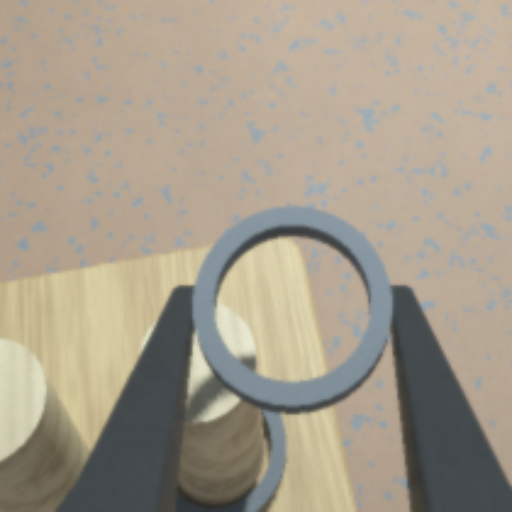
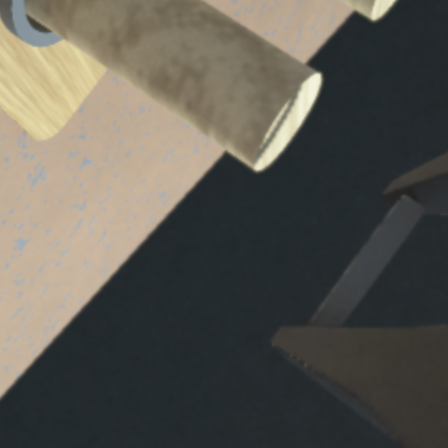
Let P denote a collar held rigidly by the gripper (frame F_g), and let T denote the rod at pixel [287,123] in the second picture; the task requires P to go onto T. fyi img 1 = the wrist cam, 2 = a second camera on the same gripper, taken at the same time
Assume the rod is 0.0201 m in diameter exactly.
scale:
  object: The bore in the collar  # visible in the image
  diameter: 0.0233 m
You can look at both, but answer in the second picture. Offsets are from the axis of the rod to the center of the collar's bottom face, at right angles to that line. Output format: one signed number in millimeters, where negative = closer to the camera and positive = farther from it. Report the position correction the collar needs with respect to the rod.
7.5

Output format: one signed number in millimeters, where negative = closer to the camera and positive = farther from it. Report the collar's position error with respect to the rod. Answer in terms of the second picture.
-7.5

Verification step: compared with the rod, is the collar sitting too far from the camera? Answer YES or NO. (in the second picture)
NO

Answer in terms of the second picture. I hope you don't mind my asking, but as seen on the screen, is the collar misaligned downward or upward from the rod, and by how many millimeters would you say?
Downward, 14.5 mm
